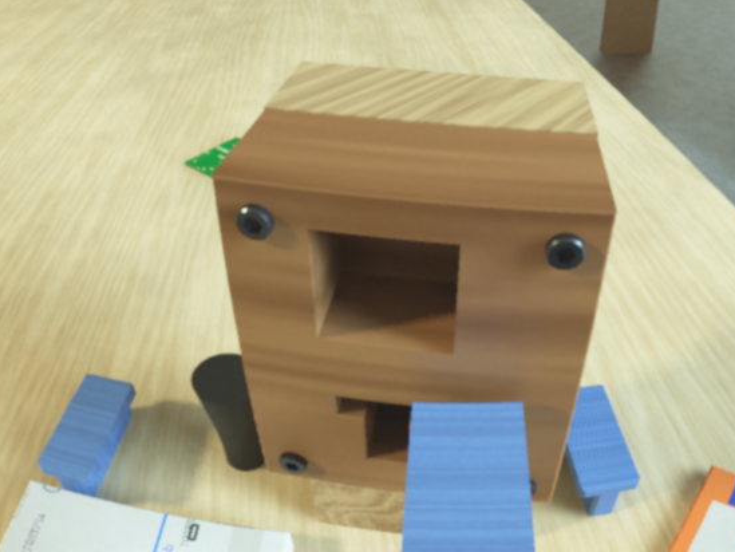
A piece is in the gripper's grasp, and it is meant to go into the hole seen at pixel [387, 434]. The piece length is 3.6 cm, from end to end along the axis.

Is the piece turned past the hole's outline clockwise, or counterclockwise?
counterclockwise

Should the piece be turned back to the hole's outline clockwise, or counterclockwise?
clockwise

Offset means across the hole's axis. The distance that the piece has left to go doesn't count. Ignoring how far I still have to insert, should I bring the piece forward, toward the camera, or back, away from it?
I should bring it back.

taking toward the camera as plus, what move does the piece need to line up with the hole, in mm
-6 mm

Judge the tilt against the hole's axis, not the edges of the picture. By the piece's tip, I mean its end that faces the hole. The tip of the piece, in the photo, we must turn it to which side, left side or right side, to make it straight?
right

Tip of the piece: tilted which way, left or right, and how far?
4° to the left

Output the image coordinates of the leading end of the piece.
(467, 430)

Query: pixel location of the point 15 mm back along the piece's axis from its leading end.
(468, 515)

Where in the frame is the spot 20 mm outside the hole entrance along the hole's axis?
(365, 542)

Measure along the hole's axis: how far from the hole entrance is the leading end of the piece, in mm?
2 mm

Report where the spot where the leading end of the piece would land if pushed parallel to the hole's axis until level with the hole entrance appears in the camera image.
(468, 422)
